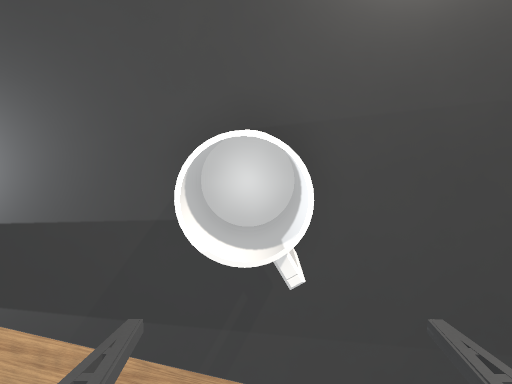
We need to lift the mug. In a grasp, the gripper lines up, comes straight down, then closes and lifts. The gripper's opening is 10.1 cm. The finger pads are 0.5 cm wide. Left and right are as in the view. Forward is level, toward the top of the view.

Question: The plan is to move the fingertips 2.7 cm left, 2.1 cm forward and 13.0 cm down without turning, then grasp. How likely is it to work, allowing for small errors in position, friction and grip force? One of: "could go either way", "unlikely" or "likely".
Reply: could go either way

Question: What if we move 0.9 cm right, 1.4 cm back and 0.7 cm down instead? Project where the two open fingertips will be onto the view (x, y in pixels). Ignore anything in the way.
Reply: (174, 348) and (439, 348)

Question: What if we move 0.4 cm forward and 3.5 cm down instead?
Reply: (166, 277) and (392, 278)

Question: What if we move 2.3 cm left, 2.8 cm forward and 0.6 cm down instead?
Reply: (80, 245) and (360, 245)

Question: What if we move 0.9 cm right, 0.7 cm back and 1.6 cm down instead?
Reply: (179, 322) and (431, 322)
